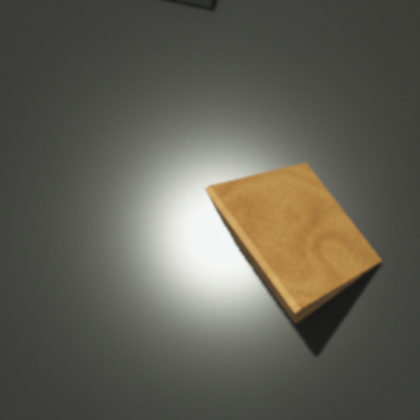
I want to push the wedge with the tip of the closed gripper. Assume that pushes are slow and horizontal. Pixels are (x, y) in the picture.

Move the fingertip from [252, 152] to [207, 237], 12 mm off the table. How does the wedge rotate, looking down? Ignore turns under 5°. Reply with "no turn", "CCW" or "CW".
CCW
